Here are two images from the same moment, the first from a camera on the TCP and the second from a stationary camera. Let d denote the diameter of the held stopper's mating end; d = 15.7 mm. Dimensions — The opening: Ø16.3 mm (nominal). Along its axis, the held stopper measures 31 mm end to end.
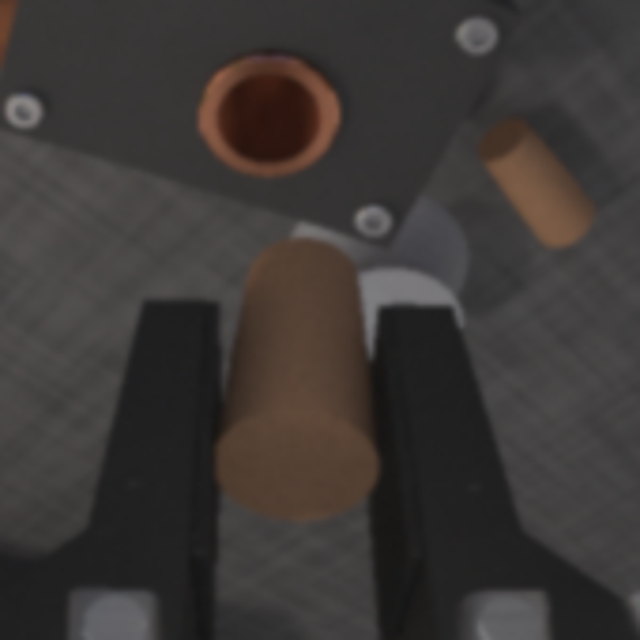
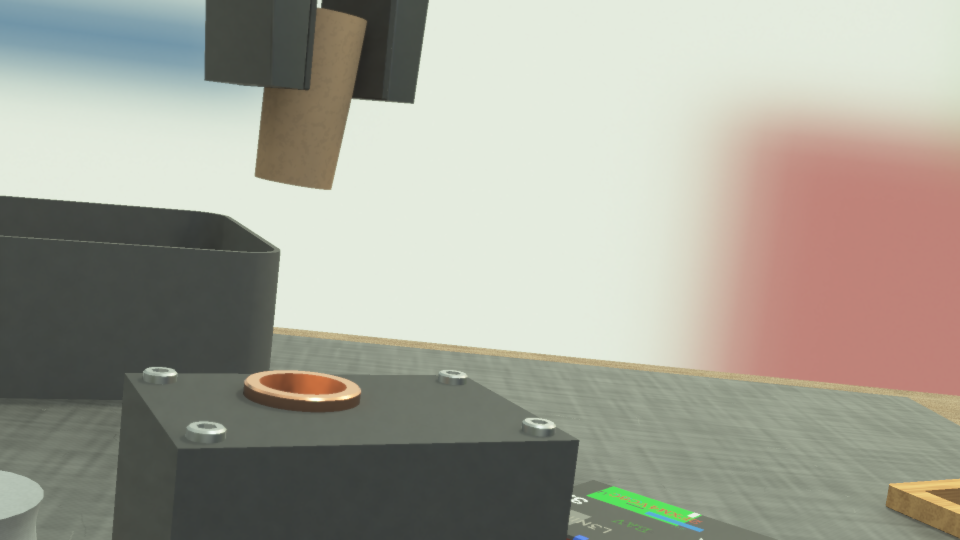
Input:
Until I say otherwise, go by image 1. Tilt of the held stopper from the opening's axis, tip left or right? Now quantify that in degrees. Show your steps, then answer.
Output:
Tip at (303, 284)
30 mm back along its center line: (295, 461)
If it were straight, that would be at (312, 469)
The difference has a component of 16.3 px left
At about 9.91 px/mm, that's 16.3 / 9.91 = 1.6 mm
Its back end leans asin(1.6 / 30) = 3° that way, so its tip points right
So: Right, 3°
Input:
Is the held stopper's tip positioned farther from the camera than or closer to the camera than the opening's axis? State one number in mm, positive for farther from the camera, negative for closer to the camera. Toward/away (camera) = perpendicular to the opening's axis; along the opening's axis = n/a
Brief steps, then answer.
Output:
Image 1: tip at (303, 284), opening at (269, 119)
Image 2: tip at (293, 182), opening at (303, 383)
Let g be the gap along the axis, d the offset away from image 1's camera, and s the offset to the right in image 1
s ≈ 4.2 mm
In image 1 it looks 20.5 mm out along the axis: 0.47 g + 0.88 d - 0.03 s = 20.5
In image 2 it looks 36.0 mm out along the axis: 0.97 g + 0.17 d - 0.16 s = 36.0
Solving: g = 37.2 mm, d = 3.6 mm
So: 3.6
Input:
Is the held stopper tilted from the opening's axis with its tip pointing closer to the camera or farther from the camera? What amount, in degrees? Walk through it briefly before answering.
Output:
Tip at (303, 284)
30 mm back along its center line: (295, 461)
If it were straight, that would be at (312, 469)
The difference has a component of 7.8 px closer to the camera
At about 6.37 px/mm, that's 7.8 / 6.37 = 1.2 mm
Its back end leans asin(1.2 / 30) = 2° that way, so its tip points farther from the camera
So: Farther, 2°
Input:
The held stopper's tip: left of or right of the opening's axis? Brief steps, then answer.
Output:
Tip at (303, 284), opening at (269, 119)
Gap along the axis ≈ 37.1 mm
Pushed straight in, it lands at (296, 137)
Its miss has a component of 26.6 px right
Scale that way ≈ 6.41 px/mm
Offset = 26.6 / 6.41 = 4.1 mm
So: Right
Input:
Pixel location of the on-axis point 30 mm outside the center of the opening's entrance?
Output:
(269, 230)
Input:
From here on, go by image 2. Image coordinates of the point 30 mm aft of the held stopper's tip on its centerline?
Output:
(320, 17)
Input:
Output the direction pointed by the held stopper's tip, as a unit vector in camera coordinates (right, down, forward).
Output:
[-0.18, 0.98, 0.11]
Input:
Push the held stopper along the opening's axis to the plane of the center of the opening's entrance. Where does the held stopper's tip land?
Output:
(274, 381)
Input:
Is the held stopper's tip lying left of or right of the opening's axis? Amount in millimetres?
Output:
Left, 5.4 mm
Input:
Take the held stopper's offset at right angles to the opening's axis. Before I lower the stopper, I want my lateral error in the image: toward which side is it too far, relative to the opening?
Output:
The left.
